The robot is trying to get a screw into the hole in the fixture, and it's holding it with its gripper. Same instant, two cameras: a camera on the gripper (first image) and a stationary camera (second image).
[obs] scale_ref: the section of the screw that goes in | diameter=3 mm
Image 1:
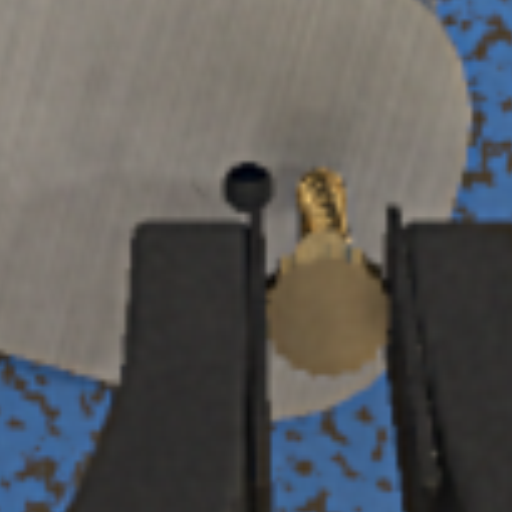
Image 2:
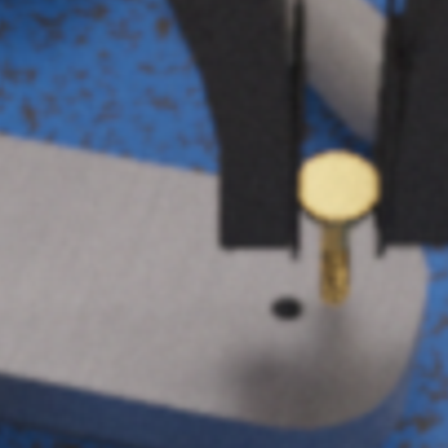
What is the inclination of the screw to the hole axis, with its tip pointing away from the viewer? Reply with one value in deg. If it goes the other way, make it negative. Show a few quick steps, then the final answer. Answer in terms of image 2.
If it were straight, the screw would be seen about 41° from end-on
It's seen about 33° from end-on
Its back end leans 41 - 33 = 8° toward the viewer, so its tip points away from the viewer
=> 8
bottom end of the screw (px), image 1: [320, 189]
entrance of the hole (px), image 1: [248, 188]
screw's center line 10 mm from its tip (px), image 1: [324, 257]
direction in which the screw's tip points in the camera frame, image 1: [0.03, -0.22, 0.98]
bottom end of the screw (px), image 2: [334, 293]
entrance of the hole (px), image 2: [287, 308]
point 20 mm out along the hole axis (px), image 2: [290, 166]
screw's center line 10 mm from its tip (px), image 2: [335, 234]
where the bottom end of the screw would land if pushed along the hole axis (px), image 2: [333, 305]
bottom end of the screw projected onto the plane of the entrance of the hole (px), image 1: [319, 182]
